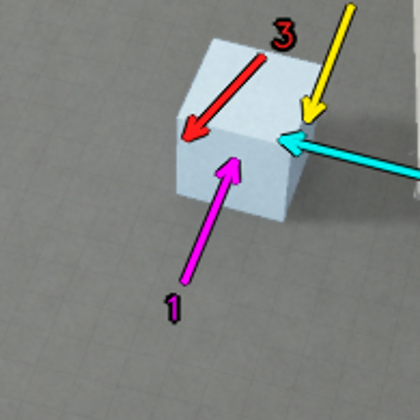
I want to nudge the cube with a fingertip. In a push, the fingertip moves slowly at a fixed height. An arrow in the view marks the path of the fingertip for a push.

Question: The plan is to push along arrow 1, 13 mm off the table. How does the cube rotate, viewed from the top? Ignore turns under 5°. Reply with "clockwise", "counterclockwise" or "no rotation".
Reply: no rotation
